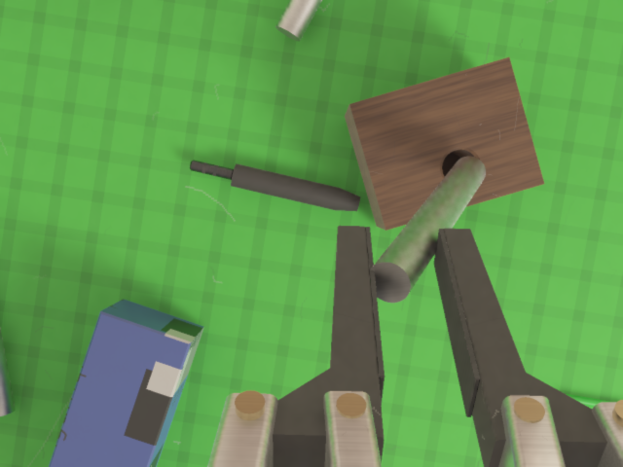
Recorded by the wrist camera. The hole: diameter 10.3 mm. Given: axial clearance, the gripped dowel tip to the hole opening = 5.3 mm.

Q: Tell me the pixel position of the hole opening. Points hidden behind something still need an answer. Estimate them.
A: (460, 167)

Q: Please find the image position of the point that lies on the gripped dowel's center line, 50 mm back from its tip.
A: (417, 242)

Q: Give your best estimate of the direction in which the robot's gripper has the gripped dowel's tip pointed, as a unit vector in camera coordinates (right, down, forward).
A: [0.41, -0.38, 0.83]

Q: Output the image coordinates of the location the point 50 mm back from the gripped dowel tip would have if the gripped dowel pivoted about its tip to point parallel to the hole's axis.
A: (525, 162)

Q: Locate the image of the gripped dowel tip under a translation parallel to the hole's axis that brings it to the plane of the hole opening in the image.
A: (465, 172)

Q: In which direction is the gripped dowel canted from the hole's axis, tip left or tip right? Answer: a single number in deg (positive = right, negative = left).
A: +24

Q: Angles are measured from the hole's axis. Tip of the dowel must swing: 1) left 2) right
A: 1

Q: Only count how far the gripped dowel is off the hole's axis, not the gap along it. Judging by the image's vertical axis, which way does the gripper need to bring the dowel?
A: Up

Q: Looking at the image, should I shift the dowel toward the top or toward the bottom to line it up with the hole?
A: Shift it toward the top of the image.

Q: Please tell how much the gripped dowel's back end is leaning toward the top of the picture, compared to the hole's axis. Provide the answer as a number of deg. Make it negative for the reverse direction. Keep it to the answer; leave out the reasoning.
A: -20

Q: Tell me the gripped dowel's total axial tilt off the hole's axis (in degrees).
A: 32 degrees
